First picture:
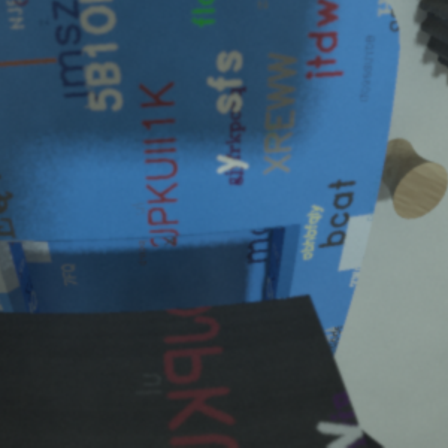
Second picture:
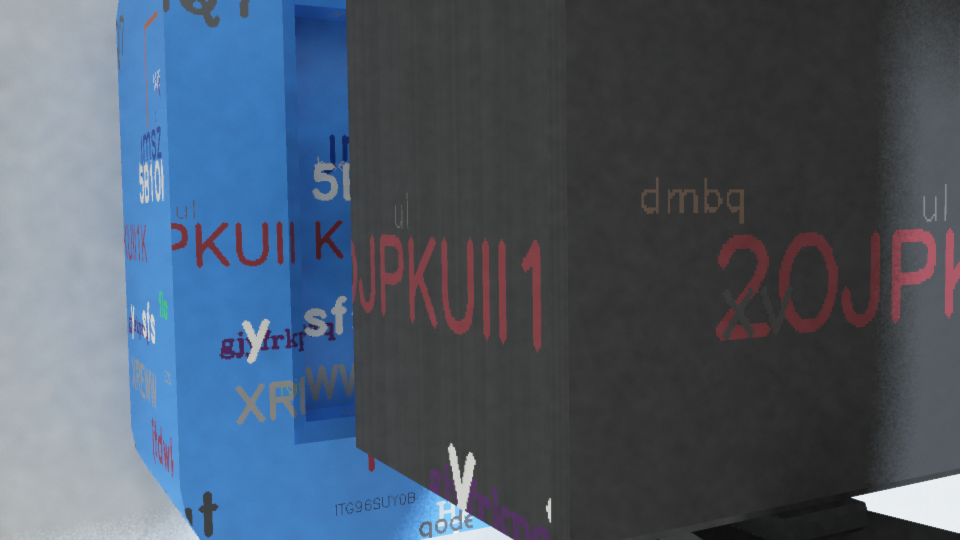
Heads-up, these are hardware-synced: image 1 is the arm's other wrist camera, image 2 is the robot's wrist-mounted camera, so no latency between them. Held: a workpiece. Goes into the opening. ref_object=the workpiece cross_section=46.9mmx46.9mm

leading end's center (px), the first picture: (154, 393)
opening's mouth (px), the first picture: (152, 337)
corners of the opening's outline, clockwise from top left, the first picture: (5, 249), (288, 233), (261, 390), (53, 400)
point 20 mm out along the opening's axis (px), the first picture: (155, 425)
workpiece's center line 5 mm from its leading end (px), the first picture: (155, 416)
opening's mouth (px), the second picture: (491, 212)
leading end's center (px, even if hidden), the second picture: (546, 211)
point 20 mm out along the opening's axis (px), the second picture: (582, 210)
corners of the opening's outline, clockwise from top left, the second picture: (299, 0), (644, 32), (647, 384), (311, 425)
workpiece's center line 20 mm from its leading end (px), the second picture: (660, 209)
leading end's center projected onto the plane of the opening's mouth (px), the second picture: (490, 212)
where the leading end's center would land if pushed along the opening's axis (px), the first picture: (152, 338)

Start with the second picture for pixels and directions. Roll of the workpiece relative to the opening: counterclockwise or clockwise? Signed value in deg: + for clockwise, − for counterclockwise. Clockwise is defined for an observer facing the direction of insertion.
0

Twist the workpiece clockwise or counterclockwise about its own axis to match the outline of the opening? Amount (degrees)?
0 degrees

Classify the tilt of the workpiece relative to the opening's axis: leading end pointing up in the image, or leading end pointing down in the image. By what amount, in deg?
0 degrees
